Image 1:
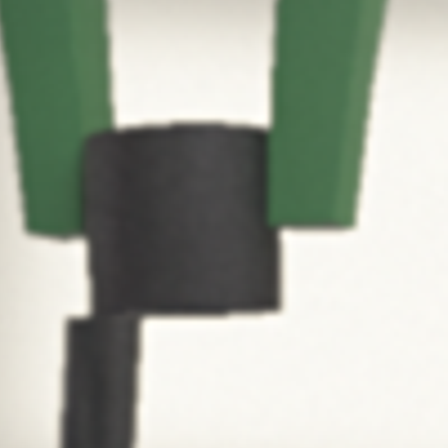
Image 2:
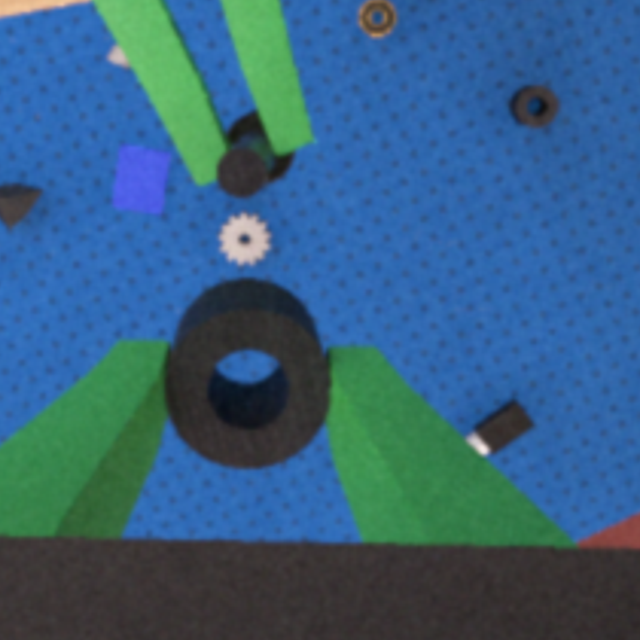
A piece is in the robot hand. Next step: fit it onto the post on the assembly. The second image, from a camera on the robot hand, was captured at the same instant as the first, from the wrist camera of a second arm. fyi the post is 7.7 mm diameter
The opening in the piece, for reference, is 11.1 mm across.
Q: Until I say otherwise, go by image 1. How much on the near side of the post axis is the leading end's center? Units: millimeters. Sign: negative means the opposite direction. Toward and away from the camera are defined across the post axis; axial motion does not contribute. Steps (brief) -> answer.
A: Leading end at (185, 315), post at (104, 316)
Gap along the axis ≈ 1.0 mm
Pushed straight on, it lands at (185, 324)
Its miss has a component of 4.0 px to the far side
Scale that way ≈ 0.16 px/mm
Offset = 4.0 / 0.16 = 25.0 mm
=> -25.0
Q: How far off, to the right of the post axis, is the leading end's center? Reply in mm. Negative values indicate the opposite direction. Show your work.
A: Leading end at (185, 315), post at (104, 316)
Gap along the axis ≈ 1.0 mm
Pushed straight on, it lands at (185, 324)
Its miss has a component of 80.5 px right
Scale that way ≈ 9.54 px/mm
Offset = 80.5 / 9.54 = 8.4 mm
=> 8.4
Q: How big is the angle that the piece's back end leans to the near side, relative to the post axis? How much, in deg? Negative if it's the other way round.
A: -1
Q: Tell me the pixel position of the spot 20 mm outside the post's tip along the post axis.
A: (115, 105)
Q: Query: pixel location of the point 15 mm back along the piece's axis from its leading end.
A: (182, 184)
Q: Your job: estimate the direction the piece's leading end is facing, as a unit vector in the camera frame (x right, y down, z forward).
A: [0.02, 1.00, 0.06]
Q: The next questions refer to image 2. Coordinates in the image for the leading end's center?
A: (246, 348)
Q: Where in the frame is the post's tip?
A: (241, 172)
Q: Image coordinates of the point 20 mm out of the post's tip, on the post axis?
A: (229, 188)
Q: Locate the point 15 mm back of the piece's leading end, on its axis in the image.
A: (248, 378)
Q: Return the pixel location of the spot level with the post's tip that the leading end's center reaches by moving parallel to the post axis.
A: (247, 346)
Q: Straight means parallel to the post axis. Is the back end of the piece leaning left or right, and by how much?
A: Right, 5°
